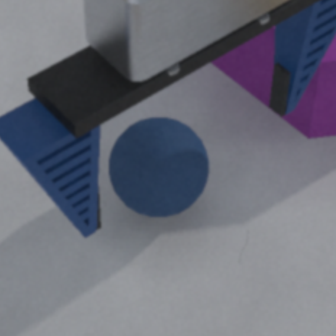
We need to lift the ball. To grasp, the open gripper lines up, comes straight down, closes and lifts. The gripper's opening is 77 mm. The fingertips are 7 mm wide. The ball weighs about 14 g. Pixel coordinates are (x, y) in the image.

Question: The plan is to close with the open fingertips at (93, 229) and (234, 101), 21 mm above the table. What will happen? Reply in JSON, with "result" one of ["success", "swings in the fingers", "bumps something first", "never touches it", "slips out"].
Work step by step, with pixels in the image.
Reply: Way in: clear.
The fingers overlap it by 15 mm from their tips.
Width at the pads: 34 mm
Once gripped, the pads press on it about 10° from head-on.
Weight: about 14 g
Center of mass: (158, 167), 3 mm horizontally from the middle of where it's gripped
The pads can hold that.
Answer: {"result": "success"}
